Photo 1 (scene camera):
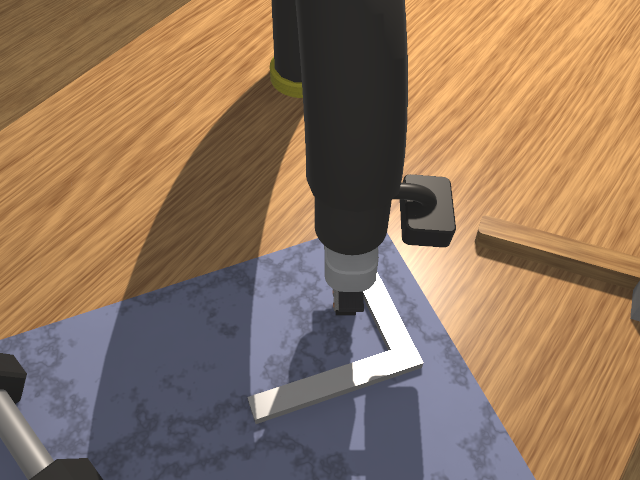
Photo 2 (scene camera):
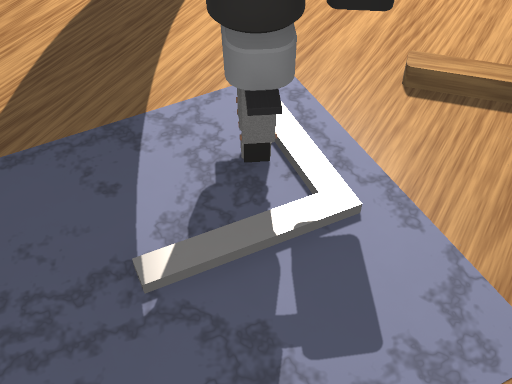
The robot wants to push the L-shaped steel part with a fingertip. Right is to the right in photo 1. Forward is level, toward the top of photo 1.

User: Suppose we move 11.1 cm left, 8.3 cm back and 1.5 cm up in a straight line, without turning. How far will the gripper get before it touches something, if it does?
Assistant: All the way
